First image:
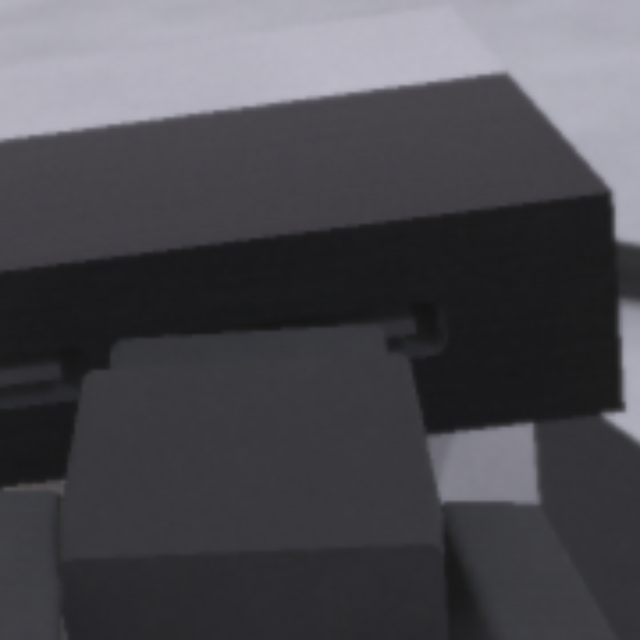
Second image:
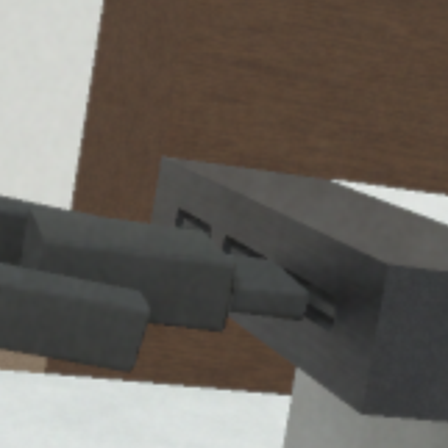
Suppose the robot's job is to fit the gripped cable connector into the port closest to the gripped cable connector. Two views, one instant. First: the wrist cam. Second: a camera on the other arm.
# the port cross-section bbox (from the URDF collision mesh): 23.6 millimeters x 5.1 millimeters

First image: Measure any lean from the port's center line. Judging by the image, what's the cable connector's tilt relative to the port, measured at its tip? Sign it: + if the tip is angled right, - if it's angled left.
5°
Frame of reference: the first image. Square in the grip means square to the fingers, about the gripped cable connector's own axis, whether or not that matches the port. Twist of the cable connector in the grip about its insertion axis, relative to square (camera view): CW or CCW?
CCW
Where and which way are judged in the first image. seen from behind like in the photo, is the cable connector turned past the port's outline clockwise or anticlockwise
clockwise
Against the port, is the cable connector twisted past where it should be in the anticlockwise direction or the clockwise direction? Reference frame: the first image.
clockwise
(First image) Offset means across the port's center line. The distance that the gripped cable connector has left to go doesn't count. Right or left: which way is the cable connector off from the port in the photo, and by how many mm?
Left, 5.3 mm
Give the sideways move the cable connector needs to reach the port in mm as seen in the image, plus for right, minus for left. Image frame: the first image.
+5.3 mm
